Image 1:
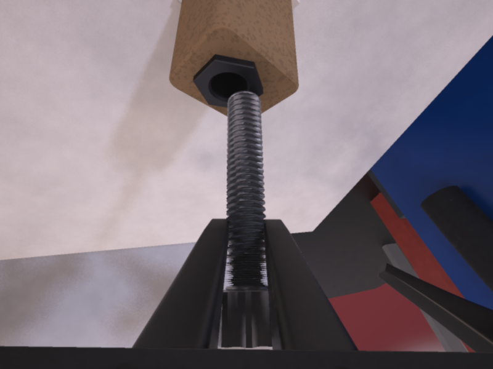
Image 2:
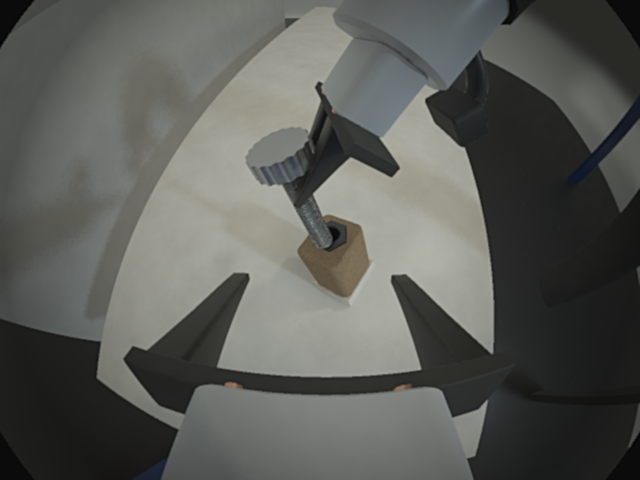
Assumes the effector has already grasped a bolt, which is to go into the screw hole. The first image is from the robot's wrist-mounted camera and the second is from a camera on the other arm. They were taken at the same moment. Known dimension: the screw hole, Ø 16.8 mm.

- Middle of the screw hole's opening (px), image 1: (229, 88)
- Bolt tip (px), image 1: (244, 101)
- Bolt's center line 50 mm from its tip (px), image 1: (245, 202)
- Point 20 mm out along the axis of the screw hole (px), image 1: (227, 125)
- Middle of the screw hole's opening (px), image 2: (329, 234)
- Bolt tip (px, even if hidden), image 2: (323, 241)
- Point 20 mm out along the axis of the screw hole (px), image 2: (323, 219)
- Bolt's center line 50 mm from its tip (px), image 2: (303, 200)
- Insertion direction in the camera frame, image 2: [0.28, 0.57, 0.77]
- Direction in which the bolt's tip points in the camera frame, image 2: [0.28, 0.55, 0.79]
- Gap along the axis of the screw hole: 0.20 cm
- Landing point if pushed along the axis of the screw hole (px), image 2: (323, 242)
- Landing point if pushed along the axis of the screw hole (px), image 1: (244, 98)
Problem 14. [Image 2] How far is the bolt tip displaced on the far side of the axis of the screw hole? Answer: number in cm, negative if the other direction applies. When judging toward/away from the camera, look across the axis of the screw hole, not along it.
-0.56
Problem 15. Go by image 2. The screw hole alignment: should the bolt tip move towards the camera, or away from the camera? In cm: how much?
Away, 0.56 cm
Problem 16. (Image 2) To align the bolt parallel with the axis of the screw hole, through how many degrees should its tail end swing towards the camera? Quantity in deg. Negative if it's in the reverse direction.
-2
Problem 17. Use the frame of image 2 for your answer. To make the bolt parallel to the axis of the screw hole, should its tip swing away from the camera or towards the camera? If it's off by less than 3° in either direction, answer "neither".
neither
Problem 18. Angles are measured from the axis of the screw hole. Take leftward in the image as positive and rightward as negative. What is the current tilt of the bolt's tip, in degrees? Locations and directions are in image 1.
2°
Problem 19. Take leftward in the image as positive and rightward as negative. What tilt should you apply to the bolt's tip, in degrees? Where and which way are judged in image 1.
-2°
